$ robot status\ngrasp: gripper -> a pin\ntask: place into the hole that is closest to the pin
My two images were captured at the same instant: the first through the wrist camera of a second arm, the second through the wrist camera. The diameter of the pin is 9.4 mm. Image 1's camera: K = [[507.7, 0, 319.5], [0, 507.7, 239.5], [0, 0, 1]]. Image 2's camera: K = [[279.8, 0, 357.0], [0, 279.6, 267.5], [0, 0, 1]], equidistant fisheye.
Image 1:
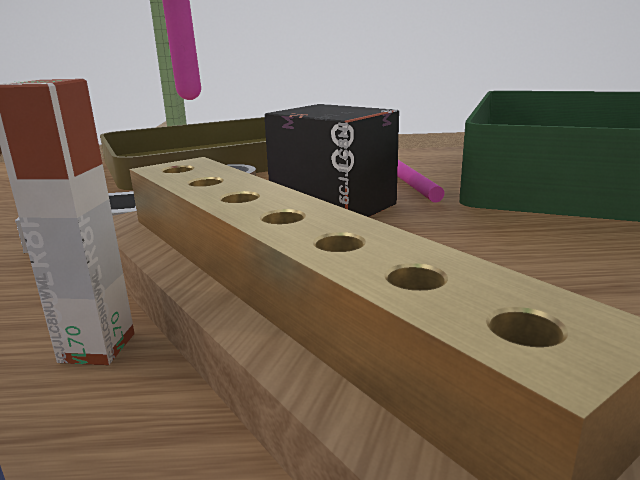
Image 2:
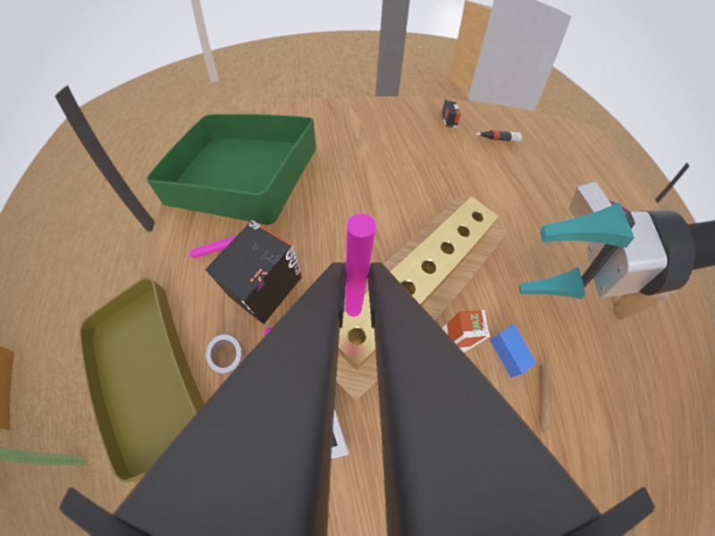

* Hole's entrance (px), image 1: (177, 169)
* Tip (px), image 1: (190, 99)
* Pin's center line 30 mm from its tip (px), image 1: (178, 13)
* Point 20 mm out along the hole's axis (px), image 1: (170, 117)
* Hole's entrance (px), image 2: (356, 335)
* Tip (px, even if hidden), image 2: (353, 311)
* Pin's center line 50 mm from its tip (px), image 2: (357, 272)
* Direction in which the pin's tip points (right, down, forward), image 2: [-0.04, 0.47, 0.88]
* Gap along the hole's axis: 26.3 mm
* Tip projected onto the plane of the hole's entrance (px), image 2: (352, 324)
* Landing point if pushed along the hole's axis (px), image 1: (198, 167)
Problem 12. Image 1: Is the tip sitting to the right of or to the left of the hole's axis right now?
Right
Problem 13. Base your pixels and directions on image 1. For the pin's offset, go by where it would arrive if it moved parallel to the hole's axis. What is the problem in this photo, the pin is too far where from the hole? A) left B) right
B
